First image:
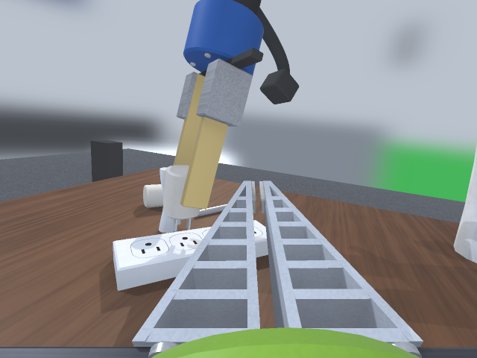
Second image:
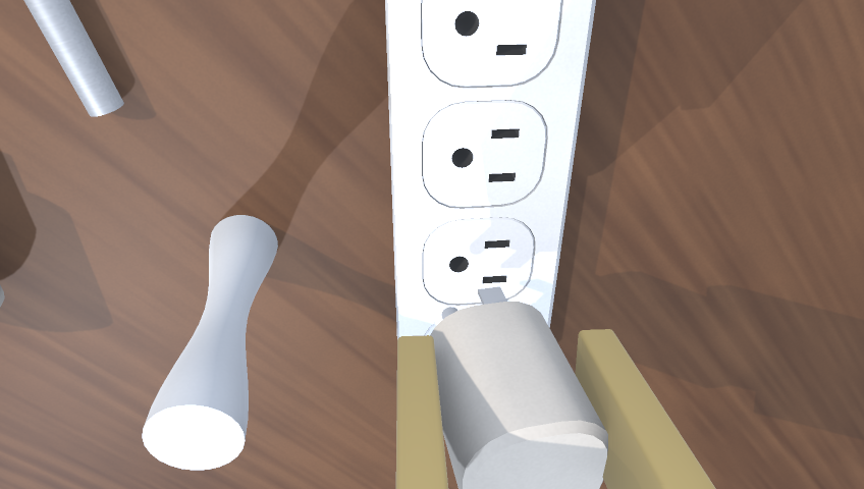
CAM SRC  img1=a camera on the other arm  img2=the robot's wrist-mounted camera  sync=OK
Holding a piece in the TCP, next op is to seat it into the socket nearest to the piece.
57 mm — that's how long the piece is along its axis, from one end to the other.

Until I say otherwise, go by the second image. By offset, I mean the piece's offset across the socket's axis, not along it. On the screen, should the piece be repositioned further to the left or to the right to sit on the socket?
It should be repositioned further to the right.
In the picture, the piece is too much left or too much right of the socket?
Too much left
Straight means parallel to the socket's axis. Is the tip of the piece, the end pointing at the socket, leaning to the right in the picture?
No
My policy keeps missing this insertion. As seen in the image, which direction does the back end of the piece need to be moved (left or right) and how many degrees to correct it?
Left, 5 degrees
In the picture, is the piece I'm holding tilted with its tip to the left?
Yes
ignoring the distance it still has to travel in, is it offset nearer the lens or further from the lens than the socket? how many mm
further from the lens, 5 mm
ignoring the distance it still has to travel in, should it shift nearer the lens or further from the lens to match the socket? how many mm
nearer the lens, 5 mm
